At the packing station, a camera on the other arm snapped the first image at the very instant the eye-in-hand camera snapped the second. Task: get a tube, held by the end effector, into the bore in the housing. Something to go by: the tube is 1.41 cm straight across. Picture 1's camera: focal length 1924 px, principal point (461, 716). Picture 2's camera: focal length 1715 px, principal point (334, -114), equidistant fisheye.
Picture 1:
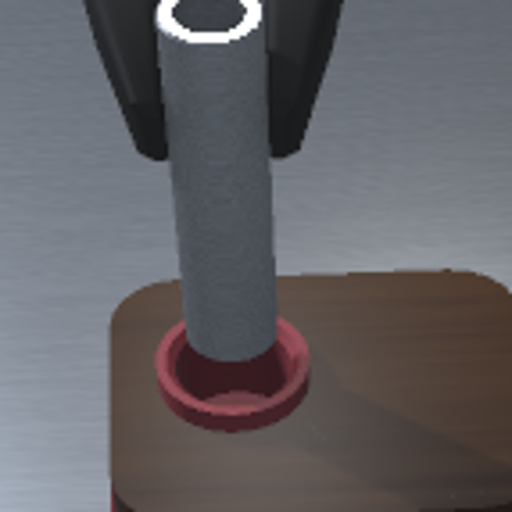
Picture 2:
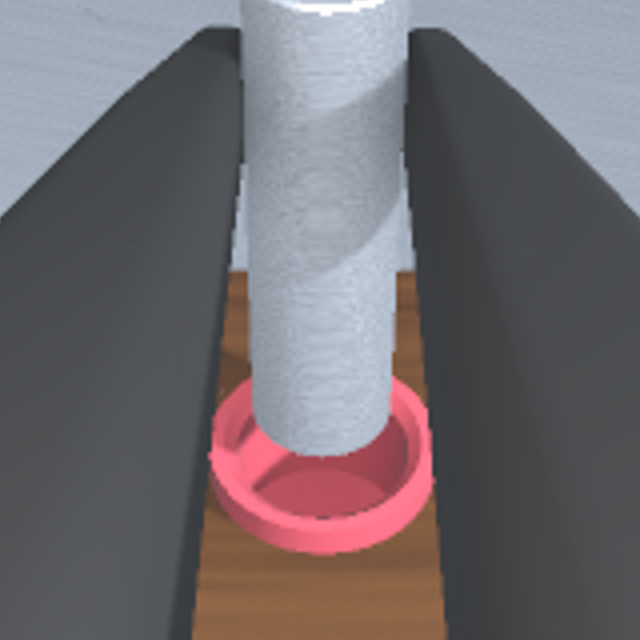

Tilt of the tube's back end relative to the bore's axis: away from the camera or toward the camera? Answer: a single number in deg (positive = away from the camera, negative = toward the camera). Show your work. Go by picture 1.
If it were straight, the tube would be seen about 47° from end-on
It's seen about 47° from end-on
Its back end leans 47 - 47 = 0°
Final answer: 0
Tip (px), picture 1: (231, 329)
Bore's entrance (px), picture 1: (232, 359)
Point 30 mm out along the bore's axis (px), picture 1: (222, 205)
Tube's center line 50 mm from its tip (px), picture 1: (212, 47)
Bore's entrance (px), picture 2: (322, 441)
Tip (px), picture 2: (321, 404)
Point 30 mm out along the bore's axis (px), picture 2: (324, 236)
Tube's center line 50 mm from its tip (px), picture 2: (325, 10)
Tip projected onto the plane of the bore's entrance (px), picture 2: (321, 442)
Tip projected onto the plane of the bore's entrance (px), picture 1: (234, 358)
